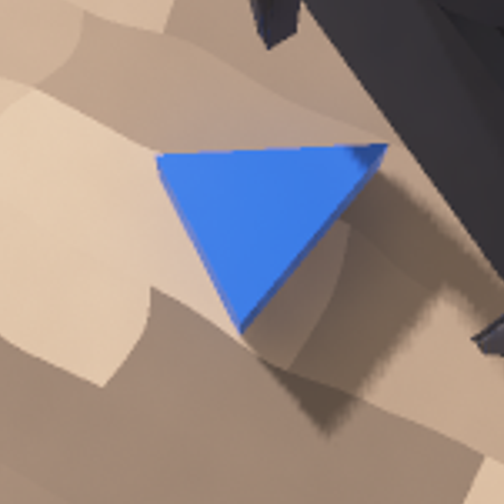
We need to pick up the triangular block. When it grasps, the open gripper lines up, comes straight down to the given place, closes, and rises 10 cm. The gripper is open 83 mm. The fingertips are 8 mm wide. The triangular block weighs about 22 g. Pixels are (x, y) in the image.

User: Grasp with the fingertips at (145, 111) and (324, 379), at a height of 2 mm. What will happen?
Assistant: It's held firmly, and lifts cleanly.
